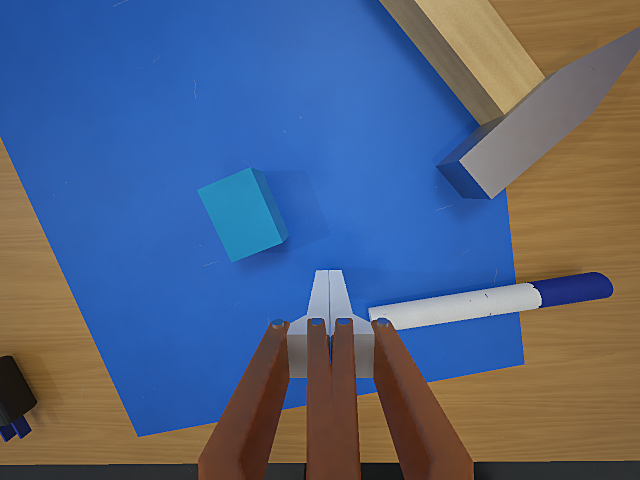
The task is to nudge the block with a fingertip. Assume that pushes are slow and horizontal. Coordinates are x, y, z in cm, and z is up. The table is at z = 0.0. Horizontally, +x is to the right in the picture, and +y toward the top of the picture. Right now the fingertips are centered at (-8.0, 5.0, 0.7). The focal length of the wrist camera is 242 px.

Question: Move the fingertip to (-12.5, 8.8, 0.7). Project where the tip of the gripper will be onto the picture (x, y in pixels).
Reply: (256, 224)

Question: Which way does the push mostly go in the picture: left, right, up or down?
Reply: left

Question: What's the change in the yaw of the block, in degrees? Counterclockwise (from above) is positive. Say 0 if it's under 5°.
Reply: 0

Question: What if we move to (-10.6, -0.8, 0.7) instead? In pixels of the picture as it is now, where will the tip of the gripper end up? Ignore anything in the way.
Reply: (291, 363)

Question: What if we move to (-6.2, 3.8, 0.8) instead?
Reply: (357, 303)

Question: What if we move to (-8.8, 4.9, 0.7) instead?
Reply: (317, 285)

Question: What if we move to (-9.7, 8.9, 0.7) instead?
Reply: (302, 222)
